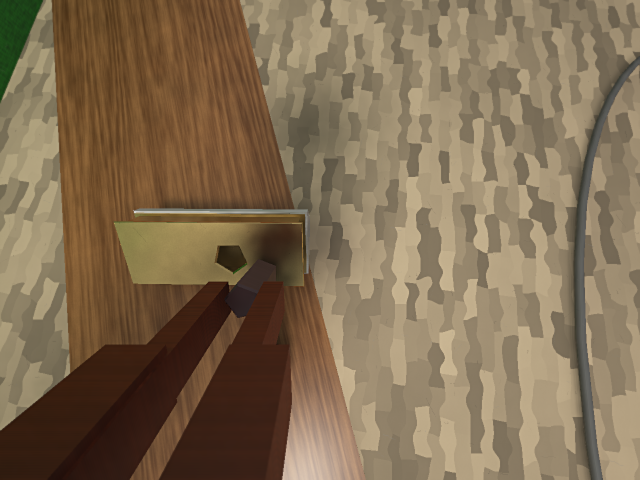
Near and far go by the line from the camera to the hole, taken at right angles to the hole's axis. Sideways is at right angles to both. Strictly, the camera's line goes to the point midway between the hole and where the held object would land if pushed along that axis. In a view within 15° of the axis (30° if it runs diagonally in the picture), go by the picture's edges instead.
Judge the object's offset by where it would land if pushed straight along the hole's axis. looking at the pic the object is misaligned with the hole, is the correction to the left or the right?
to the left
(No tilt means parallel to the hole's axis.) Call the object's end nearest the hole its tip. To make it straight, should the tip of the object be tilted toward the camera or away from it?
The tip should be tilted 6° toward the camera.
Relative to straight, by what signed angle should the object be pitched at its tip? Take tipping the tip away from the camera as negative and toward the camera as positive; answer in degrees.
+6°
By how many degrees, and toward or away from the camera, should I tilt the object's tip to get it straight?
6 degrees, toward the camera.
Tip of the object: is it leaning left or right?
Right.
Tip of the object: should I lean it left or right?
Left.
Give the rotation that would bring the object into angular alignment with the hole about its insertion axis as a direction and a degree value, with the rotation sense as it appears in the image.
anticlockwise 22 deg
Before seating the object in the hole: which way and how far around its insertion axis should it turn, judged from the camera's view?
counterclockwise 22°
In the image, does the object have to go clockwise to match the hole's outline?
No.
